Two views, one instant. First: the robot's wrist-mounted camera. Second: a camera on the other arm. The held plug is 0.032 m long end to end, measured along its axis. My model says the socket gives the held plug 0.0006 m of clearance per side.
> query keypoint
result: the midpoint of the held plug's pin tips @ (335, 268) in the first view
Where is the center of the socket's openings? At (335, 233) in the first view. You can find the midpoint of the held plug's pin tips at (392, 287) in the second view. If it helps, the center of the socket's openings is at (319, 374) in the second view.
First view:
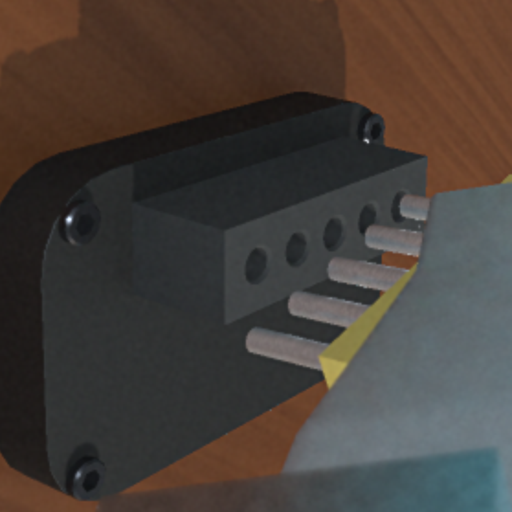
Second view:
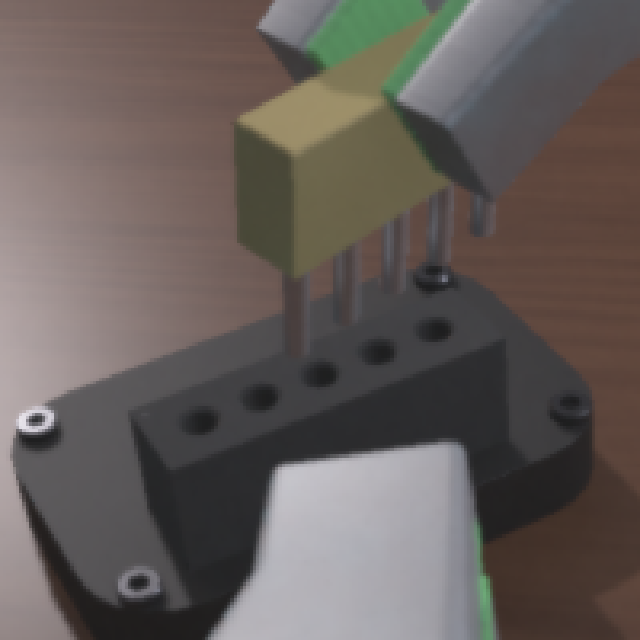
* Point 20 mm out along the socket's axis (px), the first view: (454, 266)
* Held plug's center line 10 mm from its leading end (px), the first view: (395, 280)
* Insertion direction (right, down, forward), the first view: [-0.85, -0.18, 0.49]
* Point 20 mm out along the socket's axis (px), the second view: (303, 236)
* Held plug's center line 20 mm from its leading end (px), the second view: (397, 149)
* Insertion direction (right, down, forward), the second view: [0.08, 0.79, 0.61]
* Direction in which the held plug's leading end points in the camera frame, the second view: [-0.02, 0.75, 0.66]
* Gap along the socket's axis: 8.6 mm
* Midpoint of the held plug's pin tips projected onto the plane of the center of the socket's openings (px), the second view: (397, 343)
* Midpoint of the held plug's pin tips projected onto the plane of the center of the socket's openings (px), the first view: (285, 253)
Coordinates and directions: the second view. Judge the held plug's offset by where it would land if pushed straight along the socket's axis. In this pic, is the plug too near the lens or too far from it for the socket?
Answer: Too far
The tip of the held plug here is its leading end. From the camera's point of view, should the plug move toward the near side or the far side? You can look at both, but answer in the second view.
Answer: Toward the near side.
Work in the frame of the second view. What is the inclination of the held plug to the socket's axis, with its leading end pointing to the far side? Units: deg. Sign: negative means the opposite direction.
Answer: 4
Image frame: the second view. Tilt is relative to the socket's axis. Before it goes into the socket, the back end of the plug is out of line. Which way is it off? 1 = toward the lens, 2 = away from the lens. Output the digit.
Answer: 1
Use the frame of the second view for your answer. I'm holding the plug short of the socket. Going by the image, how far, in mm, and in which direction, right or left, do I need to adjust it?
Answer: 9.8 mm, left
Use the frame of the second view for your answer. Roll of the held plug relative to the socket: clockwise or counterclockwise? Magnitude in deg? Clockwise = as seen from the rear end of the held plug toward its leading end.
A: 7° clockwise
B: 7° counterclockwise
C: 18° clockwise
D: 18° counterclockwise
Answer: D
